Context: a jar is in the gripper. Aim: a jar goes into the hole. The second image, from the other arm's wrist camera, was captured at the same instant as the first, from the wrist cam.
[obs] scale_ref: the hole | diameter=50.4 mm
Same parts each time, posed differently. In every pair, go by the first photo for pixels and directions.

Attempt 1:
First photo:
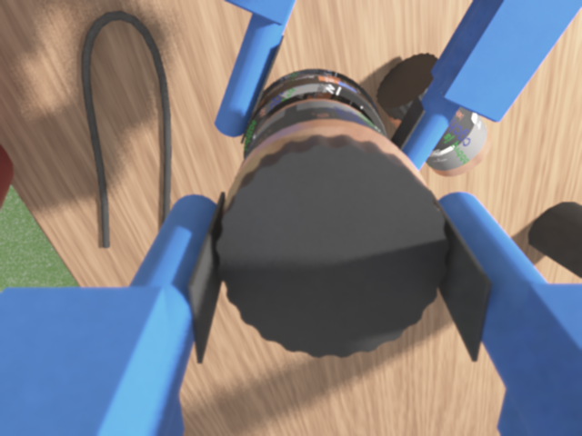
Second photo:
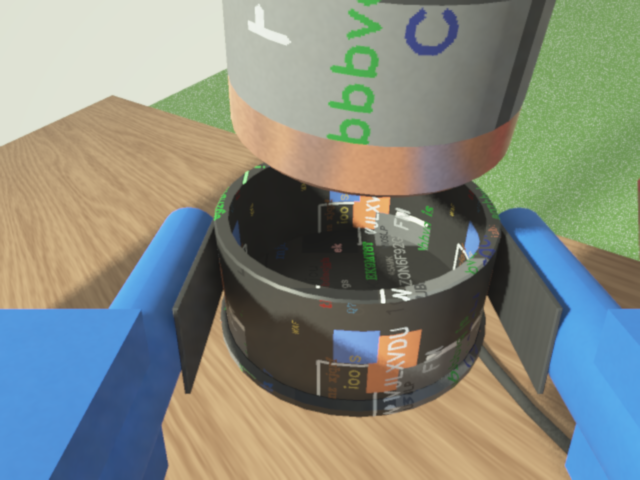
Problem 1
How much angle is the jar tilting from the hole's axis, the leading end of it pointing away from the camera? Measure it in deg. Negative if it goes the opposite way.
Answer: 6
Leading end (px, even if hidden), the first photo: (316, 168)

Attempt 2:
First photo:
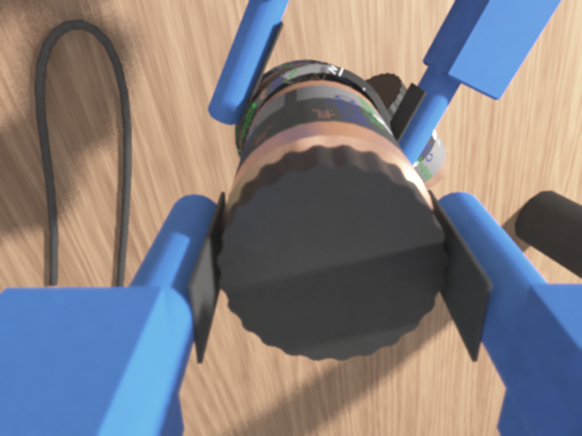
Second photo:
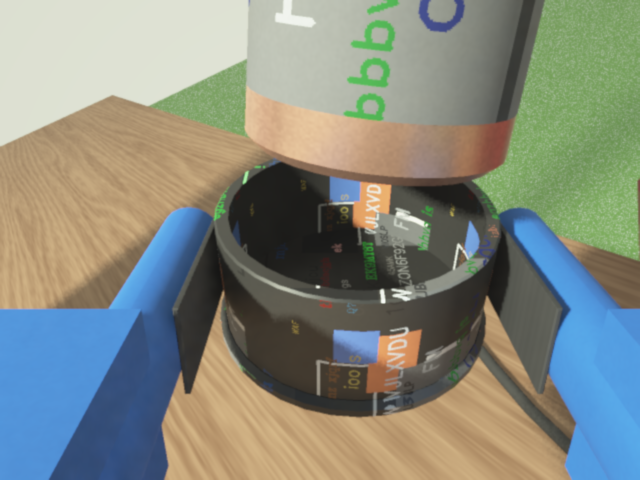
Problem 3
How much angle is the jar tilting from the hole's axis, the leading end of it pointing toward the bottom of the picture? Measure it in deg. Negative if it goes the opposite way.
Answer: -8
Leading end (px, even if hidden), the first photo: (316, 150)

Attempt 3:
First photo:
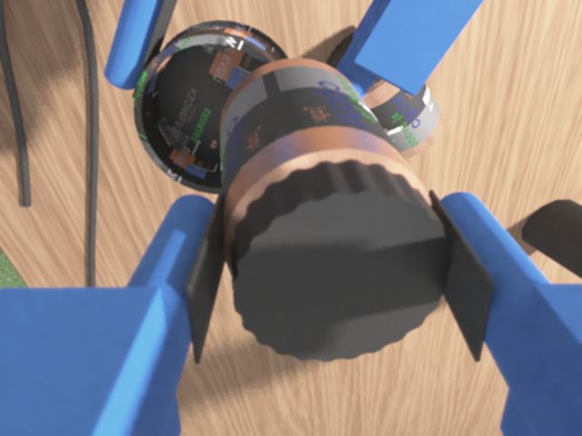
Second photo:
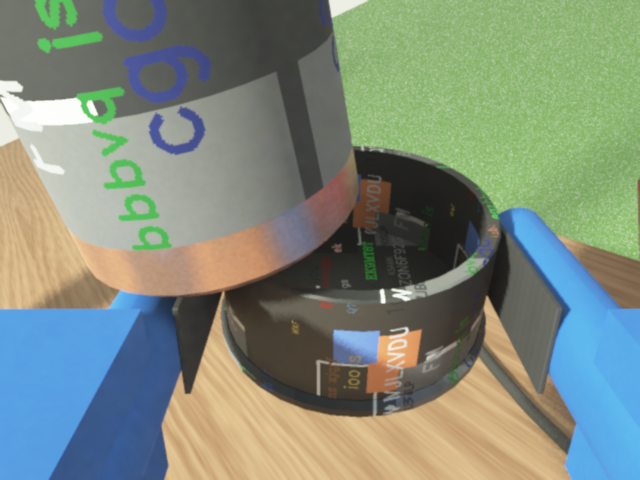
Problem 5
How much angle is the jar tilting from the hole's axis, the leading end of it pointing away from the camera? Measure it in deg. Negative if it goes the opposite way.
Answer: -4
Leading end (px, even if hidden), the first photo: (292, 128)

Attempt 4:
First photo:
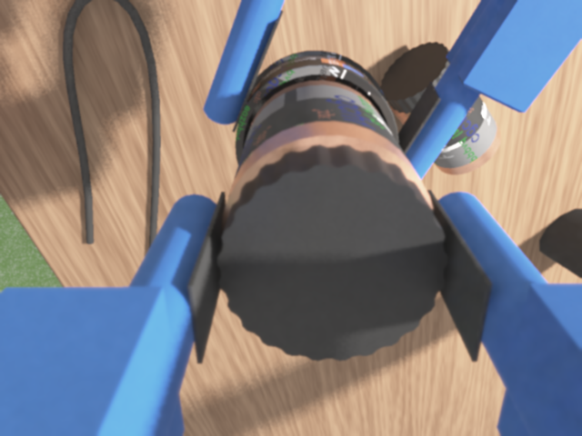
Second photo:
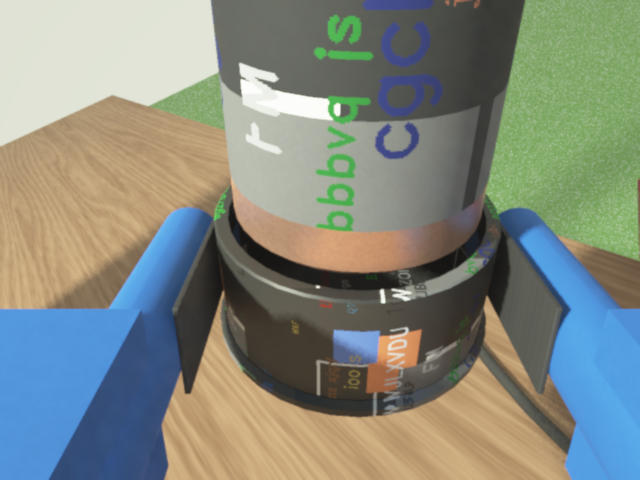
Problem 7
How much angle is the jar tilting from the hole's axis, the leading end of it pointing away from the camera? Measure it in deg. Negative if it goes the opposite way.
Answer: 0
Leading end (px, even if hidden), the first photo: (316, 150)

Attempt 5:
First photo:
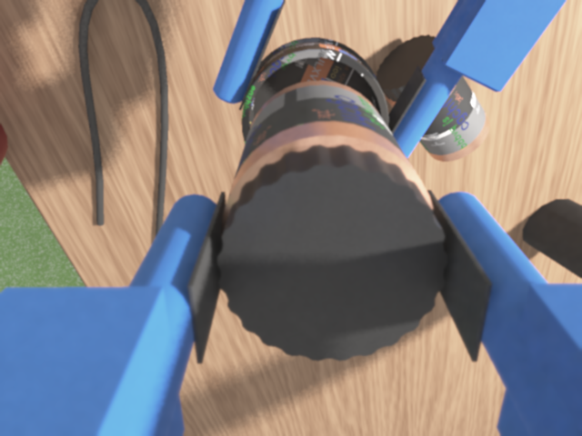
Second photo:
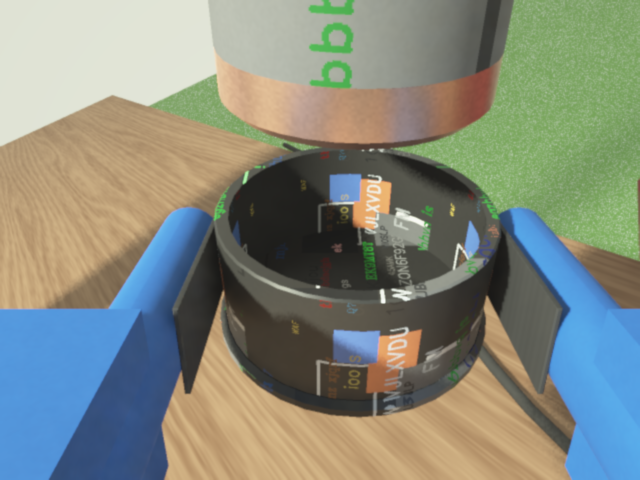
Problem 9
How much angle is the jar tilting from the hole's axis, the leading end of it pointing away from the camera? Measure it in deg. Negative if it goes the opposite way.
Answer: 0
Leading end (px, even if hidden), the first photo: (316, 150)

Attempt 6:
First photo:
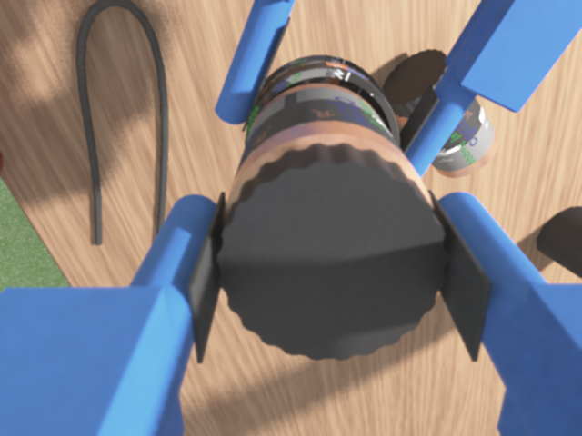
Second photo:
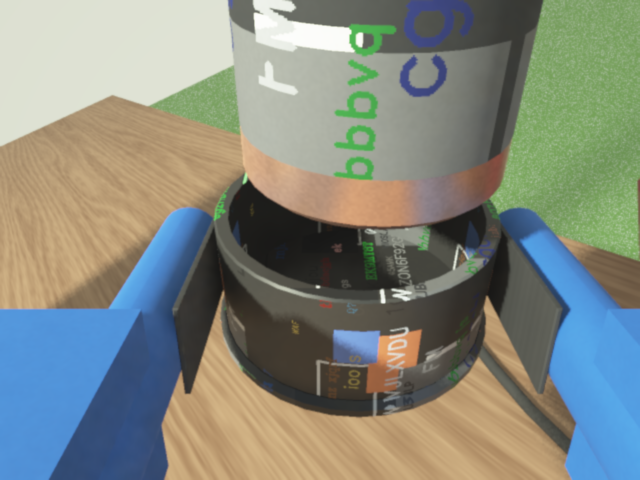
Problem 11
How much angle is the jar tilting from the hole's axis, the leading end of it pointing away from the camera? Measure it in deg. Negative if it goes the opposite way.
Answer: 0
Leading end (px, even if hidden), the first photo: (316, 153)
